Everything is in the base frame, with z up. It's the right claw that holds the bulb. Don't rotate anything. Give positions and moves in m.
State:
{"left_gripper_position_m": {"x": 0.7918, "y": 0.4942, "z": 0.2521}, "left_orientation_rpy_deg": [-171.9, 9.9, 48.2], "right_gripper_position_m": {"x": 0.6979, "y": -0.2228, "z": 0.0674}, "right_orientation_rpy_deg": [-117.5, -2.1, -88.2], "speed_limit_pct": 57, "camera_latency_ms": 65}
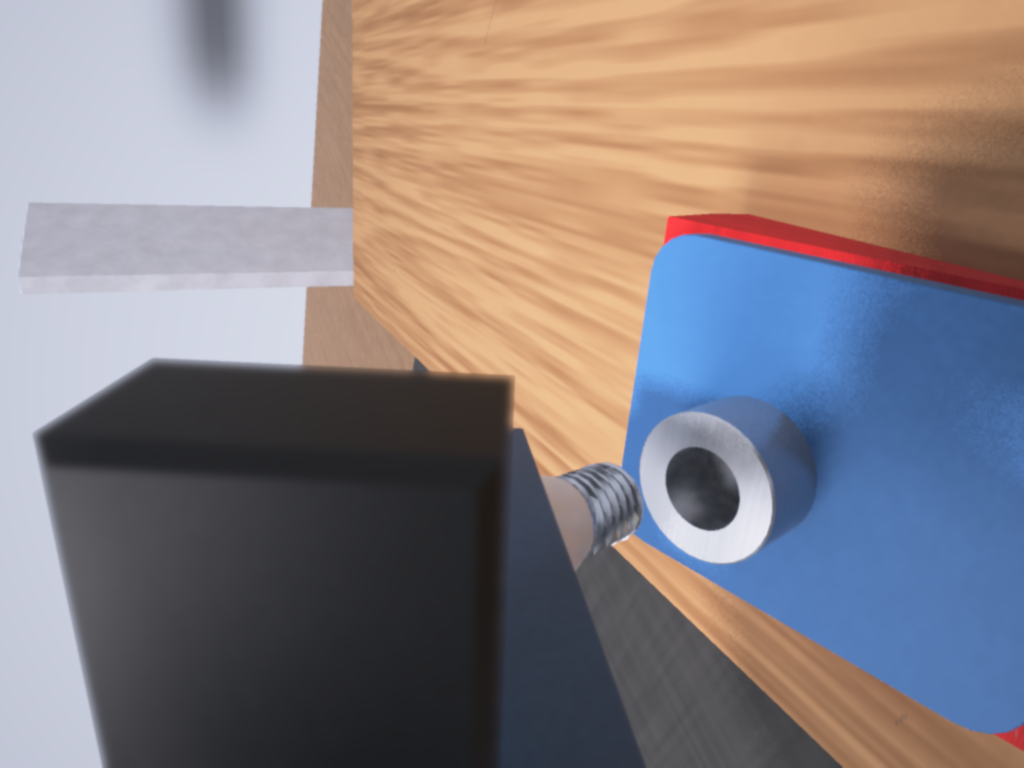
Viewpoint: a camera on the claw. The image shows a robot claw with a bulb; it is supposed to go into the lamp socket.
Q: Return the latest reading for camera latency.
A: 65 ms
